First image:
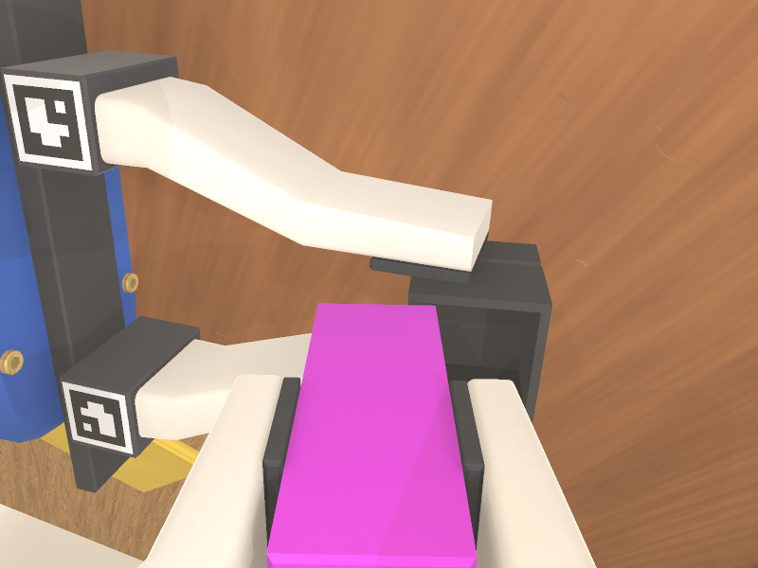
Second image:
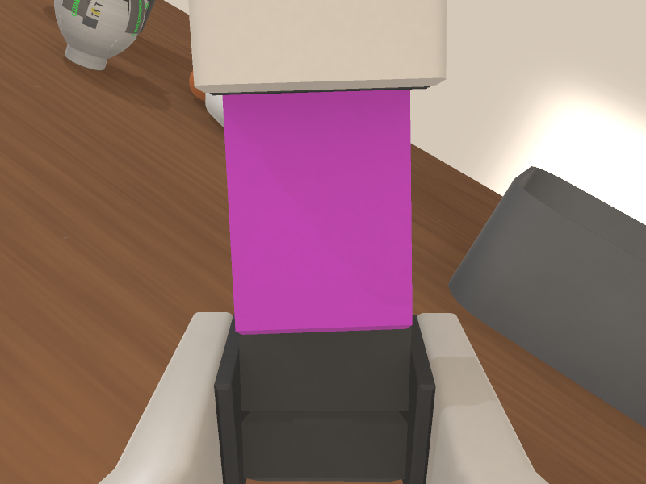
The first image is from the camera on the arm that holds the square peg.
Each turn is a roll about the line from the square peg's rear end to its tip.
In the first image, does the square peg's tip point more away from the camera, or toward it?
away
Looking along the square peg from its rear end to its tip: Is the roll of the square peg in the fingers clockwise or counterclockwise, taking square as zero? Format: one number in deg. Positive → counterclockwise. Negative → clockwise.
0
